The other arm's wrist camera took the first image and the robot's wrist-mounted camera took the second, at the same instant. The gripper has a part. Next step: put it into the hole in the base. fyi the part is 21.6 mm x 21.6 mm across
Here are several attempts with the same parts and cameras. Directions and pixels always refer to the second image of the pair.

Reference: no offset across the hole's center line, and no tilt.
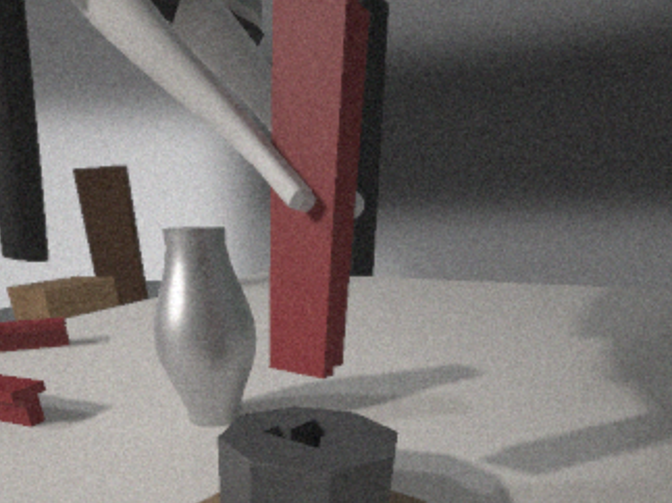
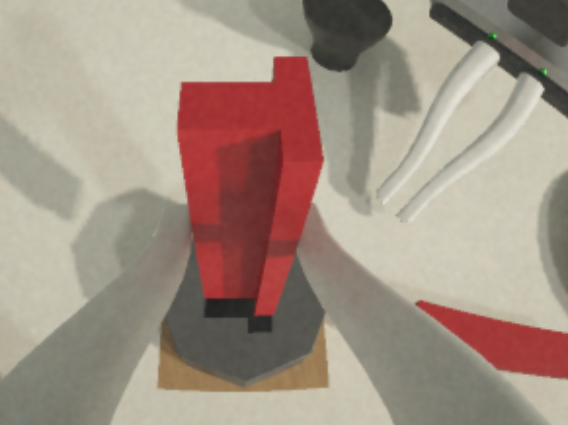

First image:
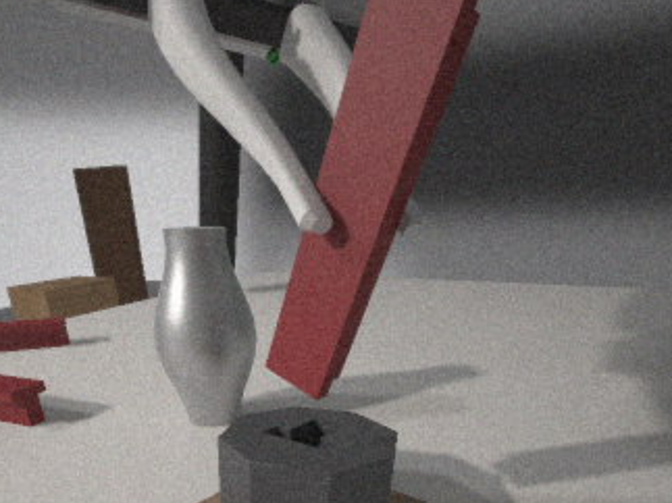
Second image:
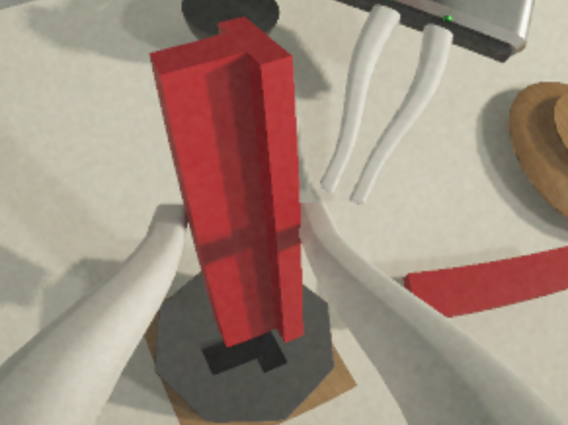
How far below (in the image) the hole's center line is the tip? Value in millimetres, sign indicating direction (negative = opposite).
-4.4
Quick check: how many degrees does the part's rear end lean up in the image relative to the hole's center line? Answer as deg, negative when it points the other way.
18
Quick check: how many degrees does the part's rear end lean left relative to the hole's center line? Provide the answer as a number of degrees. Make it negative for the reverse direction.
7
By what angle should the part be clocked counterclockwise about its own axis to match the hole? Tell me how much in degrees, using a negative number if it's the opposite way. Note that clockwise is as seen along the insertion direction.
1

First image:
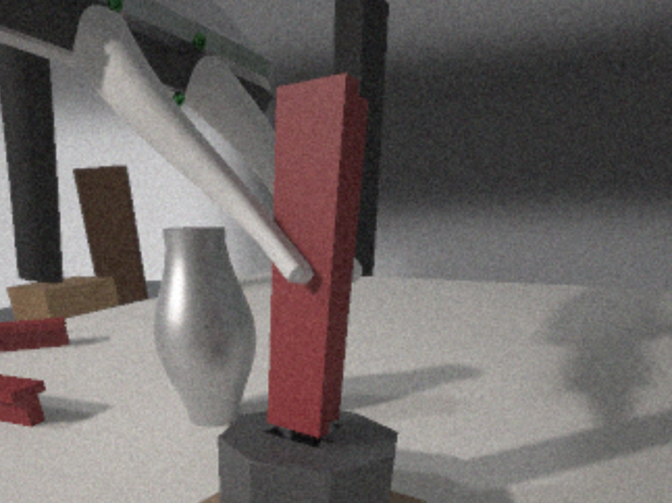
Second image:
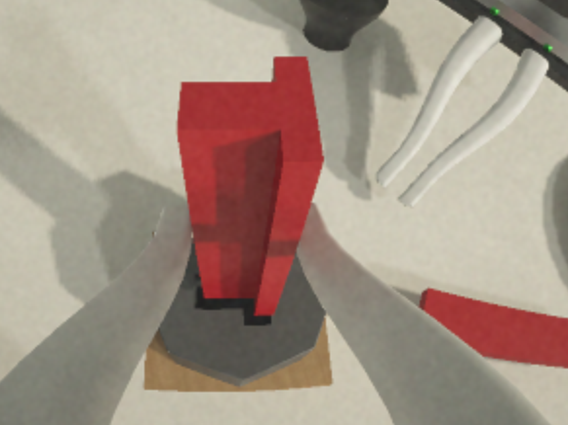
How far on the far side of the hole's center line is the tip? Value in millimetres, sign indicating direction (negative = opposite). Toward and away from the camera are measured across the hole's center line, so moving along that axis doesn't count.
1.6
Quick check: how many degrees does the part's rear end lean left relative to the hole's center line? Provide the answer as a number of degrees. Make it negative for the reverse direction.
1
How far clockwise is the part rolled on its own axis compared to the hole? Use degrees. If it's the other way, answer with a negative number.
1

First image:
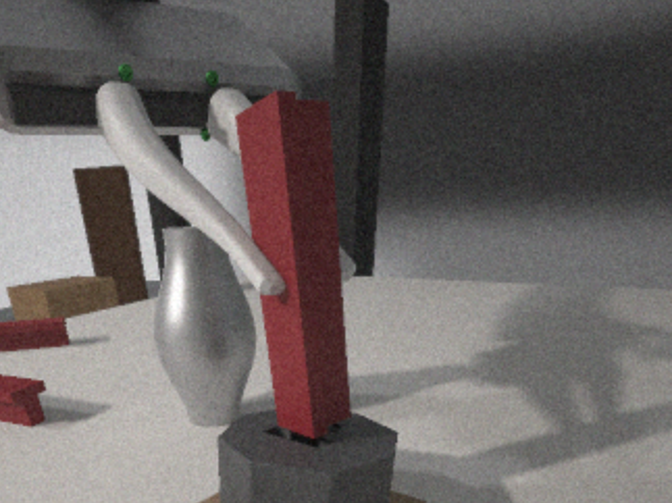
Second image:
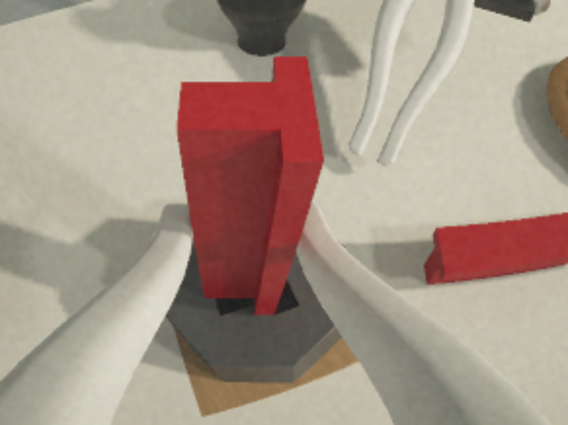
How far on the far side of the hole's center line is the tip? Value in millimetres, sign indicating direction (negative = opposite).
1.2
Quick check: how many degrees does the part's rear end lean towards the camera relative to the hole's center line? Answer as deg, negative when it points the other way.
7
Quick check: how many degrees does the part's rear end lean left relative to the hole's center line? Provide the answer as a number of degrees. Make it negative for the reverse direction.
-5
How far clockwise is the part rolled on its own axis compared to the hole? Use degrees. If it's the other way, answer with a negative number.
19

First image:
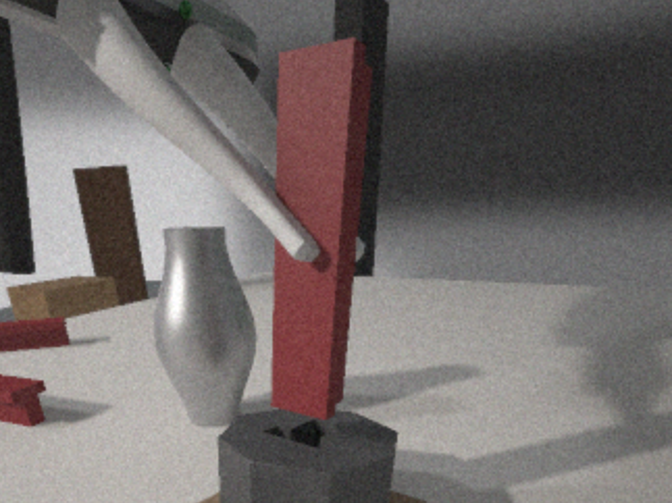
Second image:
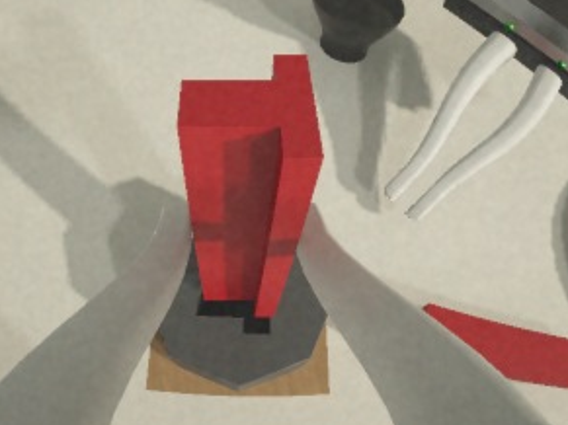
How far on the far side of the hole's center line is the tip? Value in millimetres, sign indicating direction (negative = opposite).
2.2
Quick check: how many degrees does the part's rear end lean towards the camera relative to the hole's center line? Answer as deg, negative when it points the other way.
-1
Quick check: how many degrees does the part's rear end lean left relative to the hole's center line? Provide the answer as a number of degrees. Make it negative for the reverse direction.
0
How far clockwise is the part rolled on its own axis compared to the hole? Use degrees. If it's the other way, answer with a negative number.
-2

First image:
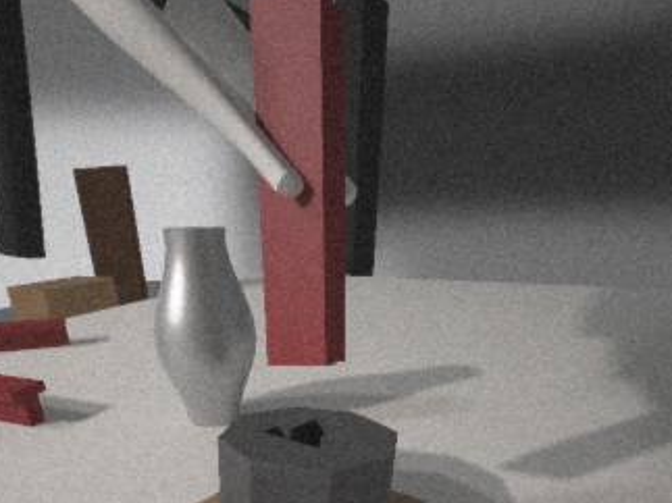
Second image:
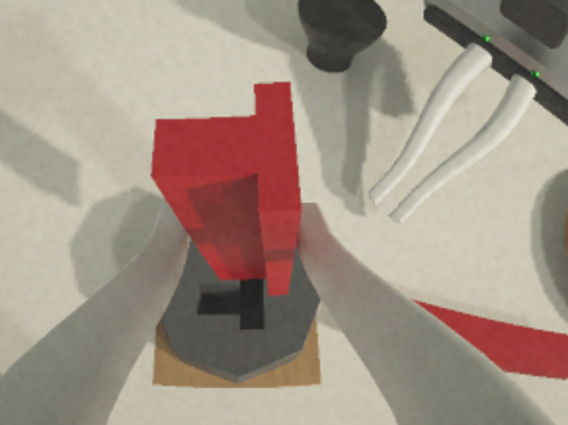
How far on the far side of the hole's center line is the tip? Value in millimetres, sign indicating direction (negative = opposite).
5.6
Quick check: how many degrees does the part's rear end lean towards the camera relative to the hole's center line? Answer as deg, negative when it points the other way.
9
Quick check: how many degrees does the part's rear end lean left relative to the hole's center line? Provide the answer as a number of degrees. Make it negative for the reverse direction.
5
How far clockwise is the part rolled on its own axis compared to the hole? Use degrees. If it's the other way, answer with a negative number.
0
